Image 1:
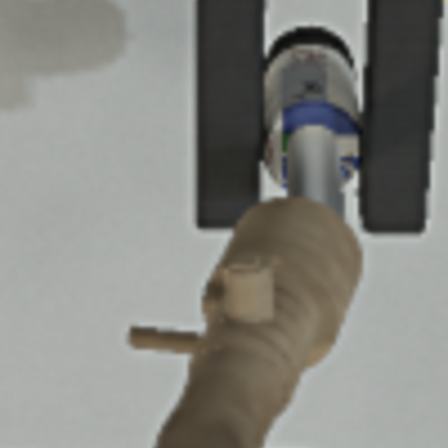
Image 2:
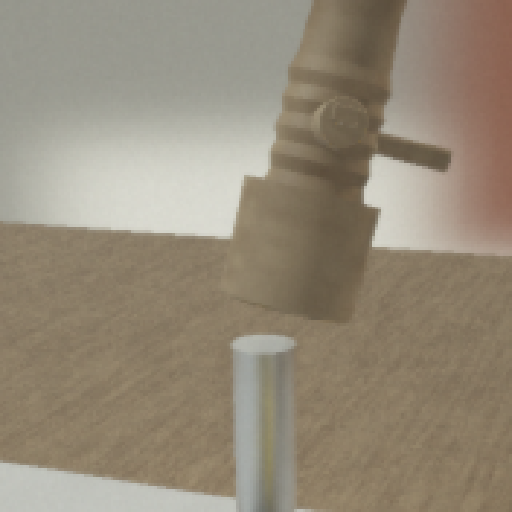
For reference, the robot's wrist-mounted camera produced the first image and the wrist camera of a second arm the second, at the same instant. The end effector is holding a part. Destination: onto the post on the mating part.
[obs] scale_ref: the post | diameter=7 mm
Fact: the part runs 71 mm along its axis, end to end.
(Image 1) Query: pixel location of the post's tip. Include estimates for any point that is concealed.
(318, 258)
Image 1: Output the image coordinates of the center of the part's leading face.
(298, 253)
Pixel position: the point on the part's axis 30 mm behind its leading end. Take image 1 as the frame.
(222, 420)
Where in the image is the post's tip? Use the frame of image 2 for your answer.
(263, 343)
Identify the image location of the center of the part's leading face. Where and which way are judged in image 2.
(285, 306)
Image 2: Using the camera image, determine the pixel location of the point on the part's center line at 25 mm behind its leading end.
(344, 64)
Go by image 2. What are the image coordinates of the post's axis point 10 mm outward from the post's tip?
(262, 254)
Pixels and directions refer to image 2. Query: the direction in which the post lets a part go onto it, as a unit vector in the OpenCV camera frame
[0.01, 0.91, 0.43]
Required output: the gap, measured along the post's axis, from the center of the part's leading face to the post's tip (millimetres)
5 mm
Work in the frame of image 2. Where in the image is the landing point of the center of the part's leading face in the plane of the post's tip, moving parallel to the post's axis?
(285, 351)
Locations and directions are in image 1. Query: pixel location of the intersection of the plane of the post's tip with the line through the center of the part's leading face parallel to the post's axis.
(297, 235)
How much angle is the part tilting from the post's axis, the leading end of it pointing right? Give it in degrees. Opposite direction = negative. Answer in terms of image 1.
15
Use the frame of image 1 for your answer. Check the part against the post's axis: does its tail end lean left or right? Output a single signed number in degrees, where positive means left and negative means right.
15
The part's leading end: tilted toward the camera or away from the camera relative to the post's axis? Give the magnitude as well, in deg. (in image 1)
Toward, 9°
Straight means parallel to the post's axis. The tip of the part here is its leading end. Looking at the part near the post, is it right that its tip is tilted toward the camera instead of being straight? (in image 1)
Yes
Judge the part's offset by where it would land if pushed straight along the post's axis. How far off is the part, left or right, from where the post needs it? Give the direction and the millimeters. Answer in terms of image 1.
2 mm left
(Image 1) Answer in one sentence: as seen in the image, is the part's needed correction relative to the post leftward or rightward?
Its needed correction is rightward.
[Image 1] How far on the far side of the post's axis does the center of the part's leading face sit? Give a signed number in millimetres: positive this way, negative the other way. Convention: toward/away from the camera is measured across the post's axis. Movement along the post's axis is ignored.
-3
